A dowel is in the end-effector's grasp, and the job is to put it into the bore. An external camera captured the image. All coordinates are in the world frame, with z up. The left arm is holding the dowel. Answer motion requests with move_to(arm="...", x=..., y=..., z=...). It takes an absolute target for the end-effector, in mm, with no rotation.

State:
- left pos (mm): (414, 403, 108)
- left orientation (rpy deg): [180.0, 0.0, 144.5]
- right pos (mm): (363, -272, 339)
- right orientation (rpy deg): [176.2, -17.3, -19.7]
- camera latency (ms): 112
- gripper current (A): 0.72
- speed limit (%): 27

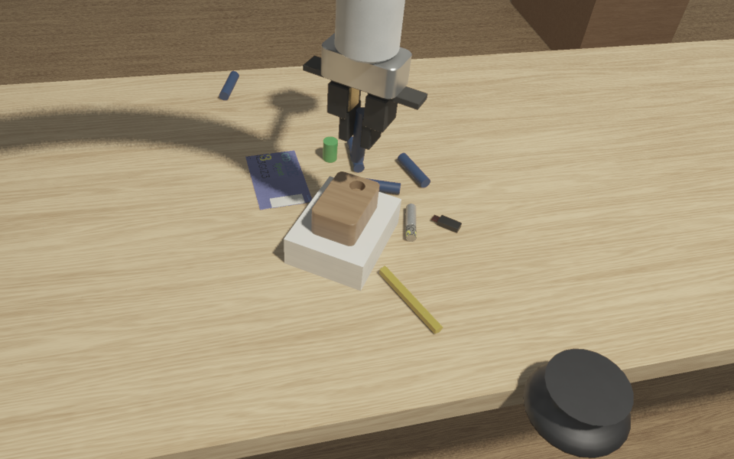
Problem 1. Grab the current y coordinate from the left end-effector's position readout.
403 mm
